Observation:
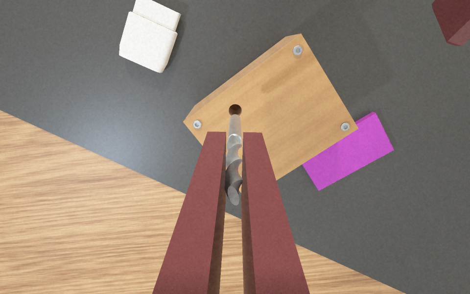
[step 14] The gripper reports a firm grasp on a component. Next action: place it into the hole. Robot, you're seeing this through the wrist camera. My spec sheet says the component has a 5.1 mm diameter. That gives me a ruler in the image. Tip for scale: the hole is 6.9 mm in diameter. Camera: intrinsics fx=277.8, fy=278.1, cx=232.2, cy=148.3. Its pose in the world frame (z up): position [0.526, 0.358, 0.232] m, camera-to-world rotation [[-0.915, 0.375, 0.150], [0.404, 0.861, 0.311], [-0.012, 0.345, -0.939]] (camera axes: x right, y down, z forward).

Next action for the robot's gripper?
It's lined up and straight, so push it straight in.
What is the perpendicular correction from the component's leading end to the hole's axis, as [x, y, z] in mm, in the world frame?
[0.1, 0.3, 0.0]
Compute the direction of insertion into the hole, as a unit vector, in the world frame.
[0.00, 0.00, -1.00]
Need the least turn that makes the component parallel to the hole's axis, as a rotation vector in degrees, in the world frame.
[0, 0, 0]
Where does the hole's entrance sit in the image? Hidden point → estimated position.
(235, 110)
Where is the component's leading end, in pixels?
(235, 119)
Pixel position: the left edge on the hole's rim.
(228, 110)
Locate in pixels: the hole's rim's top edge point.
(235, 104)
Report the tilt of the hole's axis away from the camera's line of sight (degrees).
12
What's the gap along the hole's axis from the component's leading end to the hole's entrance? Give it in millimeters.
Can't tell exactly when looking along the axis: about 8 to 24 mm. A side view would settle it.
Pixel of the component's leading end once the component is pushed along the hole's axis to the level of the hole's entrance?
(235, 110)
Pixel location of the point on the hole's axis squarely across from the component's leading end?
(235, 120)
